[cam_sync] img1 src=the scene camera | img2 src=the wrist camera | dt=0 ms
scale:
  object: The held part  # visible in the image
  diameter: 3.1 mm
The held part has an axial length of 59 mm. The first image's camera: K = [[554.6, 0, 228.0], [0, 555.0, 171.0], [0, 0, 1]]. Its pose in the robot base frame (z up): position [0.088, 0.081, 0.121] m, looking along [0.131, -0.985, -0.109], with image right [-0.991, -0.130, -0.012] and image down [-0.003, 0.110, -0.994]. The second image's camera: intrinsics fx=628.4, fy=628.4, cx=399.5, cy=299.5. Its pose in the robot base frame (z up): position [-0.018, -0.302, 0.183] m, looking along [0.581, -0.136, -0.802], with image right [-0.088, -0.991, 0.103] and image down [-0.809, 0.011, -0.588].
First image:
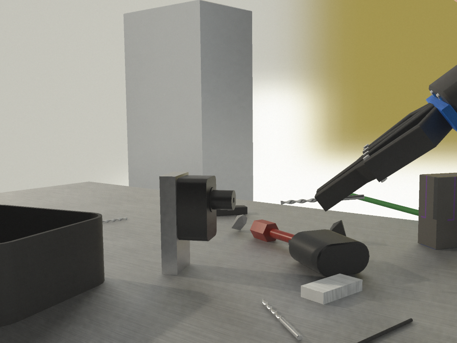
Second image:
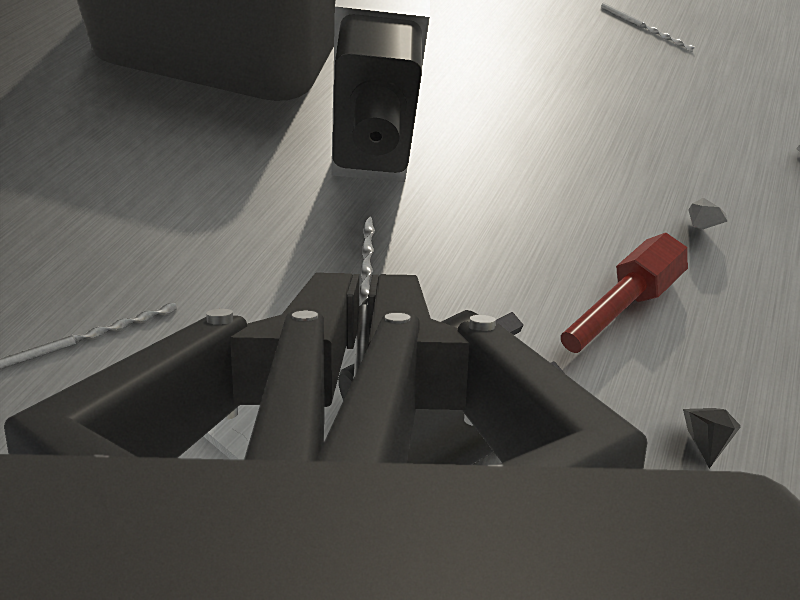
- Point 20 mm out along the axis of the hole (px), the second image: (373, 181)
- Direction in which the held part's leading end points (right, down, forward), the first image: [-0.97, 0.09, 0.24]
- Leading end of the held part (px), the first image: (280, 202)
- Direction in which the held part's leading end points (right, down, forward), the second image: [0.01, -0.74, 0.67]
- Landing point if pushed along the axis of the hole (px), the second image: (375, 139)
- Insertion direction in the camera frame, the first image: [-0.97, -0.01, 0.24]
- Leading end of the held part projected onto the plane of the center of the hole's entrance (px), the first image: (233, 201)
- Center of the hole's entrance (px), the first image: (233, 200)

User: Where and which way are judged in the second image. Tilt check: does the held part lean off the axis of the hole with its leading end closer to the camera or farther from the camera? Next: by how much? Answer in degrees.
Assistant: Farther, 6°

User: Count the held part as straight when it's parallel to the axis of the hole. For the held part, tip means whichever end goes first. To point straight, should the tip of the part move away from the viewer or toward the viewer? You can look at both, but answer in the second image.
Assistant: toward
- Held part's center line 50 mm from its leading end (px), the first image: (351, 197)

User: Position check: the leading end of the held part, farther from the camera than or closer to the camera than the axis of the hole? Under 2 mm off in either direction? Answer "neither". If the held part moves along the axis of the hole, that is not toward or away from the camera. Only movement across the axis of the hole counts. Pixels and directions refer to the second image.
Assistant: neither
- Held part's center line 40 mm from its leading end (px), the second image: (363, 331)
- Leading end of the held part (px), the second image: (369, 220)
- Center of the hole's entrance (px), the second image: (375, 137)

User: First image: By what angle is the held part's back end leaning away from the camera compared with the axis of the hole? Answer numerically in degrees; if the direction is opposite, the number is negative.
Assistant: -1
